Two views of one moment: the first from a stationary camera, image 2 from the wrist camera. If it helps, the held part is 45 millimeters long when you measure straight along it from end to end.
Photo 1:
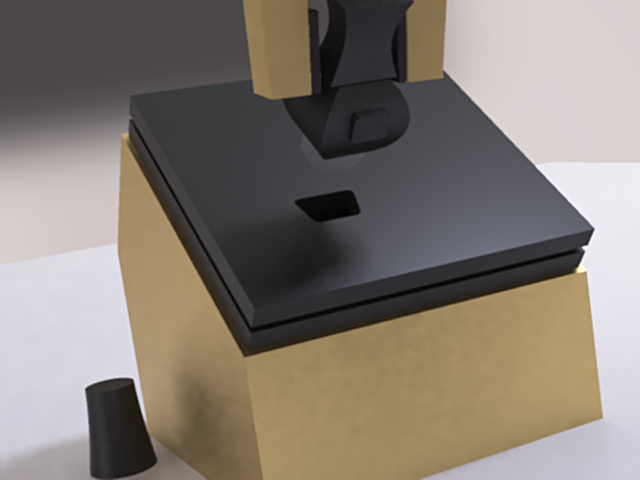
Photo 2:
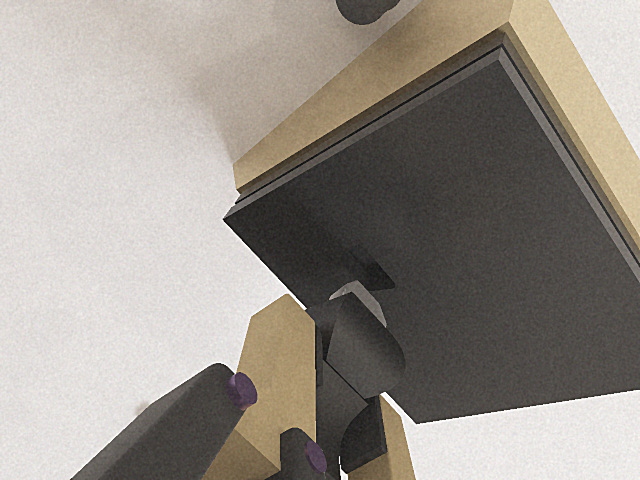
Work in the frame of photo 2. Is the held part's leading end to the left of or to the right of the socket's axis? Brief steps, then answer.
Tip at (361, 295), socket at (365, 270)
Gap along the axis ≈ 10.3 mm
Pushed straight in, it lands at (372, 267)
Its miss has a component of 5.2 px to the right
Scale that way ≈ 3.91 px/mm
Offset = 5.2 / 3.91 = 1.3 mm
So: Right
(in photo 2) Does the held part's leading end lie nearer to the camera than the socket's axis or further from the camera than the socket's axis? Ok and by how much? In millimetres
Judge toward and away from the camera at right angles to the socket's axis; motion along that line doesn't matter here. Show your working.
Photo 2: tip at (361, 295), socket at (365, 270)
Photo 1: tip at (332, 166), socket at (330, 206)
Let g be the gap along the axis, d the offset away from photo 2's camera, and s the offset to the right in photo 2
s ≈ 1.3 mm
In photo 2 it looks 6.0 mm out along the axis: 0.72 g + 0.7 d = 6.0
In photo 1 it looks 9.2 mm out along the axis: 0.78 g - 0.21 d + 0.59 s = 9.2
Solving: g = 10.3 mm, d = -2.0 mm
So: Nearer, 2.0 mm
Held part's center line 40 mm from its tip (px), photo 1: (363, 15)
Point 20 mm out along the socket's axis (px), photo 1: (344, 138)
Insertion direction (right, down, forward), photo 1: [-0.15, 0.75, 0.65]
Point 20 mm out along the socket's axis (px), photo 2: (342, 327)
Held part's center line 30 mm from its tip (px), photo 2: (320, 397)
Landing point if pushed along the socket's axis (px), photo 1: (325, 200)
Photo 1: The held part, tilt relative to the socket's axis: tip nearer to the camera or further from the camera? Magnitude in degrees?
0 degrees
